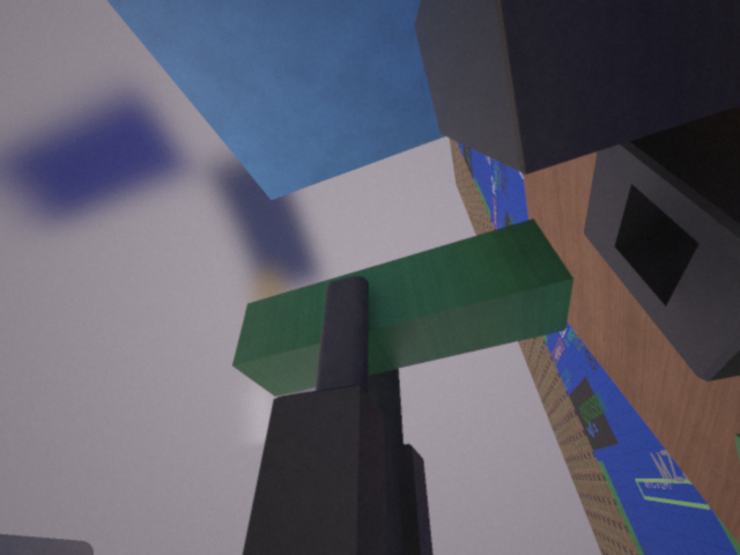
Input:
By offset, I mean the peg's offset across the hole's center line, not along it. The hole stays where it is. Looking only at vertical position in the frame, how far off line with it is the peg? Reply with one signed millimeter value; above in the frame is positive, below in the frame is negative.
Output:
-1 mm

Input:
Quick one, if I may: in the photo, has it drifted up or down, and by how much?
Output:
Down, 1 mm

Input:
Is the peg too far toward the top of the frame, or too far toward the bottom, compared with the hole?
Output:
Too far toward the bottom
